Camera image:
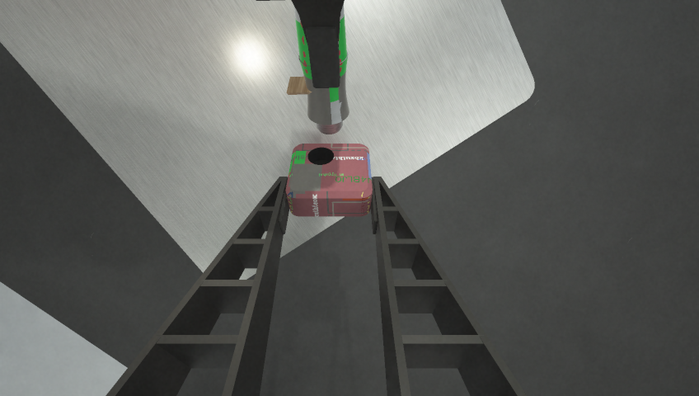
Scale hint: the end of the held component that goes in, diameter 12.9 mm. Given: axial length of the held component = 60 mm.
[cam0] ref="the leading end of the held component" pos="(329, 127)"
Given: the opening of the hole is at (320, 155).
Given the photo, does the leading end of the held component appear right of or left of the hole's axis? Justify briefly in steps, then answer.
Tip at (329, 127), hole at (320, 155)
Gap along the axis ≈ 12.5 mm
Pushed straight in, it lands at (330, 147)
Its miss has a component of 10.4 px right
Scale that way ≈ 1.96 px/mm
Offset = 10.4 / 1.96 = 5.3 mm
So: right

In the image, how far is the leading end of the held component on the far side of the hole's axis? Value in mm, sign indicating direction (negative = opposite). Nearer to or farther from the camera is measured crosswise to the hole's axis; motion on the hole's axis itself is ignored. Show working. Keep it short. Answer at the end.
Tip at (329, 127), hole at (320, 155)
Gap along the axis ≈ 12.5 mm
Pushed straight in, it lands at (330, 147)
Its miss has a component of 7.9 px farther from the camera
Scale that way ≈ 1.29 px/mm
Offset = 7.9 / 1.29 = 6.1 mm
So: 6.1
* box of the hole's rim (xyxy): [307, 147, 333, 164]
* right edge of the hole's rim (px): (334, 155)
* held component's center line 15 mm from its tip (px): (327, 99)
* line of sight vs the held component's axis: 53°
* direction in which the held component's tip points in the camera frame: [0.03, 0.63, 0.77]
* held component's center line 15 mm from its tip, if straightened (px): (328, 99)
